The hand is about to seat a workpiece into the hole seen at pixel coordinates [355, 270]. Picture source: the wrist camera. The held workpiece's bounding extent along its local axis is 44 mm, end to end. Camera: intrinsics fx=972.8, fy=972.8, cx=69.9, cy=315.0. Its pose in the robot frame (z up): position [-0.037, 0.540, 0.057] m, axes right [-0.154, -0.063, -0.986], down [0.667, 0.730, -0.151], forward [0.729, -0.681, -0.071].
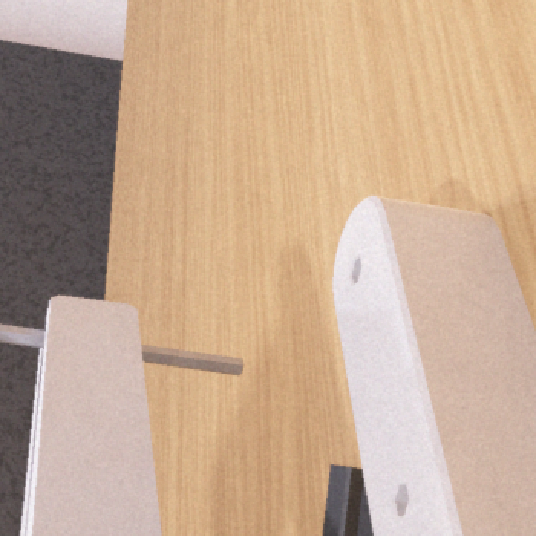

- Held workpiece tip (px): (241, 367)
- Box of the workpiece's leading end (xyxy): [239, 359, 244, 375]
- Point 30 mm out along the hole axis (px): (117, 232)
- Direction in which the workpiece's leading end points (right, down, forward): [0.99, 0.14, 0.06]
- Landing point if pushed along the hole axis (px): (251, 368)
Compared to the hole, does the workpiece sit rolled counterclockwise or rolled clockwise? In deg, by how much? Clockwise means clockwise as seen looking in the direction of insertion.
Can't tell exactly from this view: somewhere between 14° clockwise and 25° counterclockwise. I'd look again from closer, or from another side.
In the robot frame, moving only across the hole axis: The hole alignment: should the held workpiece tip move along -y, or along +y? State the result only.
+y
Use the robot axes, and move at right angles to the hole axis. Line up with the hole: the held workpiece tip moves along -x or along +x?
-x
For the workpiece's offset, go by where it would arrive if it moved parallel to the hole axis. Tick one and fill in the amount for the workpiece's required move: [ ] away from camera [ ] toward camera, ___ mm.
Toward camera, 41.3 mm
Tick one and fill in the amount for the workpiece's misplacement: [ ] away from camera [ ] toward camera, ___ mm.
Away from camera, 41.3 mm
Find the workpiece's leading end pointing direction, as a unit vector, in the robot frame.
[-0.01, 0.00, -1.00]
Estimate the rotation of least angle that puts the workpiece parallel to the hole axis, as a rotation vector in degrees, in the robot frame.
[0, -1, 0]
